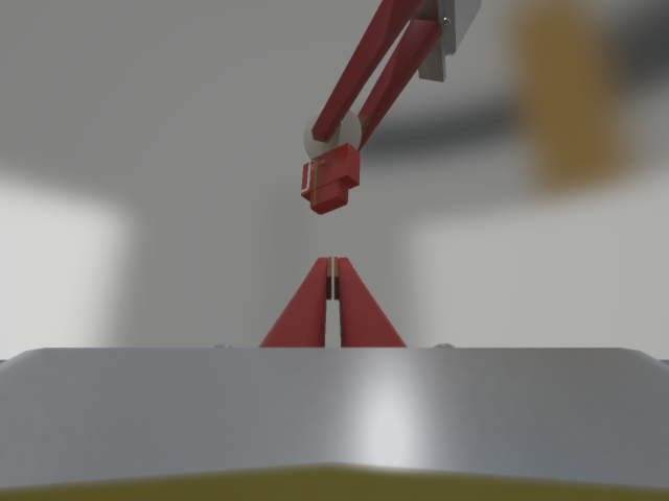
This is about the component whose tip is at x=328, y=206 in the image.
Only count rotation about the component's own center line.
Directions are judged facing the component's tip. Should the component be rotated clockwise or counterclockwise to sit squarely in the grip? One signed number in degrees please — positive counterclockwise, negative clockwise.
-23
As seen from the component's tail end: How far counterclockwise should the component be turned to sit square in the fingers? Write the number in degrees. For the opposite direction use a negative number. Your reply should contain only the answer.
23
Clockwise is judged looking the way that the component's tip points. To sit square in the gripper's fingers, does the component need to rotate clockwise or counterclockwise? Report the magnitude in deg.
counterclockwise, 23°
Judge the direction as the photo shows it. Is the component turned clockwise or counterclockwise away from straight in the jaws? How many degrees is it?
counterclockwise, 23°
